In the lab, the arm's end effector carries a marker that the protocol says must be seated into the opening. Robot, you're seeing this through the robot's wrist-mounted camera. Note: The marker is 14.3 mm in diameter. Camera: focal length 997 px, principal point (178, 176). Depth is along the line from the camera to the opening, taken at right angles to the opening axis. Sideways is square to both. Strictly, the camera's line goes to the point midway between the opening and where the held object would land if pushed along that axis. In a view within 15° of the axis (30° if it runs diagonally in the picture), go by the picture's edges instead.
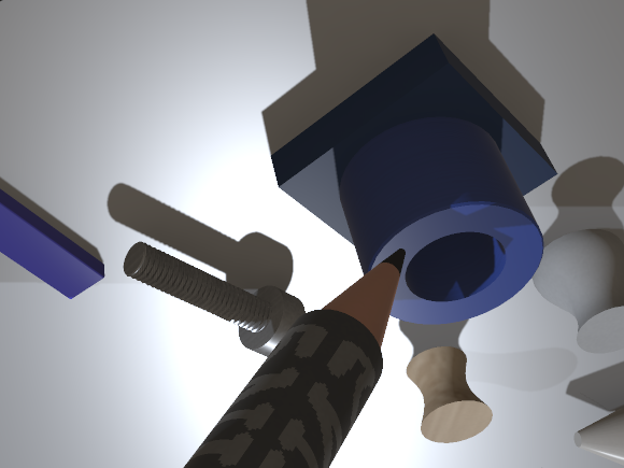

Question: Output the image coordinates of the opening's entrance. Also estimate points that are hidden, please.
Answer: (455, 268)
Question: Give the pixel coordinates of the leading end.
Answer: (401, 252)
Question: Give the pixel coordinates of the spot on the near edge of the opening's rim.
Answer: (444, 236)
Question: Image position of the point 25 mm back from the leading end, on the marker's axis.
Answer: (353, 324)
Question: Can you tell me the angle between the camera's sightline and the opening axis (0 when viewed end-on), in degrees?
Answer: 51
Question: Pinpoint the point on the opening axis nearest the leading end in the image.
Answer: (463, 287)
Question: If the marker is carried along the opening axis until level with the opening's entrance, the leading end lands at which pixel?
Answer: (394, 232)
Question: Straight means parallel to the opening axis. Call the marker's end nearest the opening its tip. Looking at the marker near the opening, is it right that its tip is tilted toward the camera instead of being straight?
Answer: No
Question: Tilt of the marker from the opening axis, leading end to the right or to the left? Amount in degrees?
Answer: 23° right
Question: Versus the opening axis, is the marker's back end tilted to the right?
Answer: no
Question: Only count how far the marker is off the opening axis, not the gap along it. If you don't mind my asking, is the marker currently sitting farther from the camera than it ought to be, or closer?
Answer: closer
